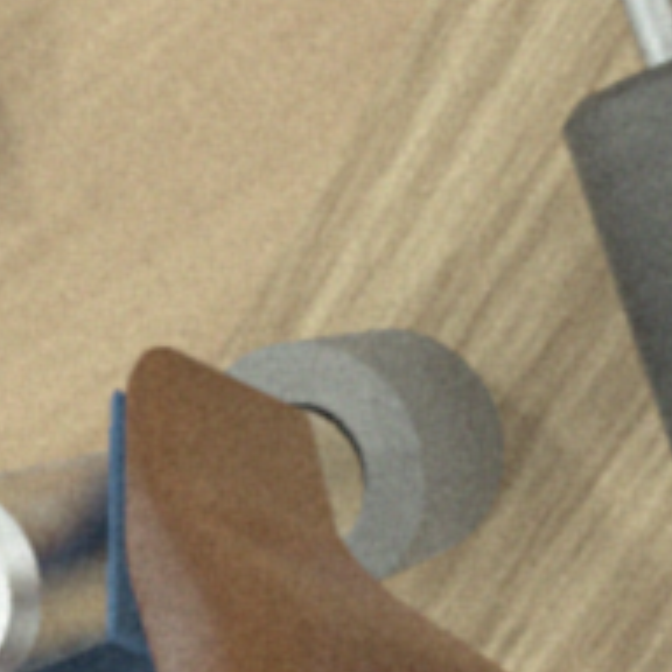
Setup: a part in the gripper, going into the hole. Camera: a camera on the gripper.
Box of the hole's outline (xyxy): [237, 402, 366, 542]
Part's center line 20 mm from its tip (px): (181, 518)
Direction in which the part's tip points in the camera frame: [0.51, -0.04, 0.86]
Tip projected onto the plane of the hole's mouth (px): (345, 467)
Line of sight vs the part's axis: 26 degrees
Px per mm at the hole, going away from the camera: 10.3
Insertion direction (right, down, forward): [0.51, -0.04, 0.86]
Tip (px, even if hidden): (300, 481)
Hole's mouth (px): (300, 472)
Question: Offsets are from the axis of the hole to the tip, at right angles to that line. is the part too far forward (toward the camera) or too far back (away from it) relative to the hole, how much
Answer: too far forward, 4 mm
